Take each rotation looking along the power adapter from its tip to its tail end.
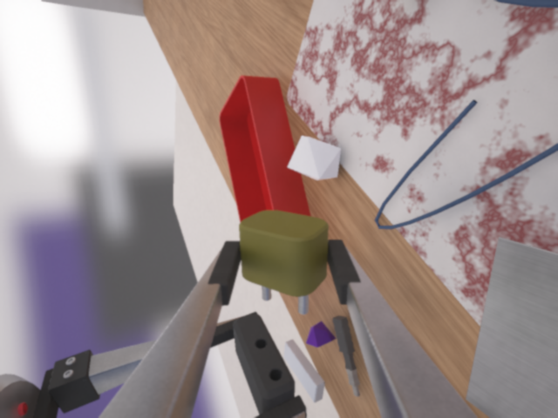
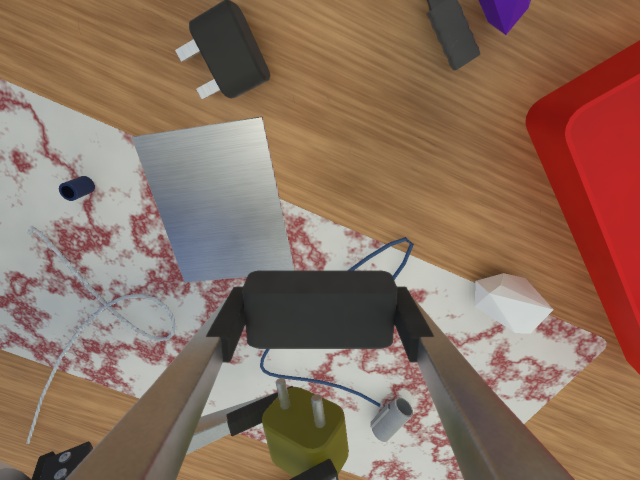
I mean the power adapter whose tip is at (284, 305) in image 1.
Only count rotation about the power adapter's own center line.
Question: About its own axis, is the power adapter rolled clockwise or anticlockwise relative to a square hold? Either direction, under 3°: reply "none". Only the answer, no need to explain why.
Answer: anticlockwise
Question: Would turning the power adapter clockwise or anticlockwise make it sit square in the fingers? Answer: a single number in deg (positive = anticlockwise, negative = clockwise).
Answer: -31
